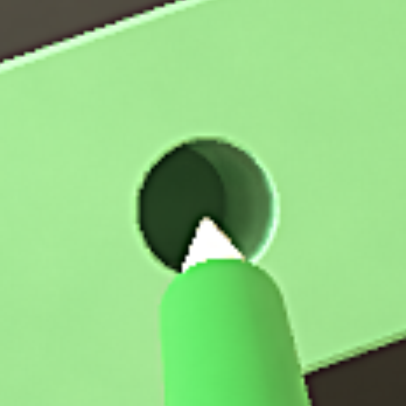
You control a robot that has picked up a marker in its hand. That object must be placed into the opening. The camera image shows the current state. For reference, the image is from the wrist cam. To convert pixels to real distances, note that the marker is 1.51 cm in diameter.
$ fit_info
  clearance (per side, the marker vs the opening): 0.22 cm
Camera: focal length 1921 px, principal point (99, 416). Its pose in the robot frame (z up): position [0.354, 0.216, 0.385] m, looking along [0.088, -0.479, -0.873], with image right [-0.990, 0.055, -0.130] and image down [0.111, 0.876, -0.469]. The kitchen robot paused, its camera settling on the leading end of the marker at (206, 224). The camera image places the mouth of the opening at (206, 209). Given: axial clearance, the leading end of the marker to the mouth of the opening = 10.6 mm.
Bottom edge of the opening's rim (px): (206, 279)
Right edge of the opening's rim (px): (275, 209)
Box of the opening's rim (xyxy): [138, 140, 275, 279]
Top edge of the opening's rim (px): (207, 139)
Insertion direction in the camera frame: [-0.09, -0.13, 0.99]
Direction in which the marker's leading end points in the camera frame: [0.00, -0.41, 0.91]
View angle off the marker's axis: 19 degrees
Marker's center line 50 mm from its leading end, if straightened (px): (272, 238)
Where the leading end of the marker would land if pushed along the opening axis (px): (195, 222)

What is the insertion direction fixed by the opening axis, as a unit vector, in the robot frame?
[0.16, -0.59, -0.79]

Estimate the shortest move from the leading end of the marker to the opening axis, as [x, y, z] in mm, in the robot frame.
[-1.7, -1.4, 0.7]

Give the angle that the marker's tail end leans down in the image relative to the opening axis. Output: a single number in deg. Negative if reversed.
17

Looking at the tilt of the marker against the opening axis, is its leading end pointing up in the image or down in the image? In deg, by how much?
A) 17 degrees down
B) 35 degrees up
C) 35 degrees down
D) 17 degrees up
D

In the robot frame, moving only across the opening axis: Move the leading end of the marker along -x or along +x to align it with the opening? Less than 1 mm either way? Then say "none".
-x

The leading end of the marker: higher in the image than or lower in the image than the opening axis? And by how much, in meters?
Lower, 0.0017 m

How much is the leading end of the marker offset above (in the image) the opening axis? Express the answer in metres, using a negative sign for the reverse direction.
-0.0017

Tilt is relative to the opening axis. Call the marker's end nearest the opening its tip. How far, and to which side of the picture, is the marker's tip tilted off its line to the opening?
5° to the right

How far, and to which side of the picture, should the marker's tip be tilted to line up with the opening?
5° to the left
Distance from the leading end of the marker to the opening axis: 0.0023 m
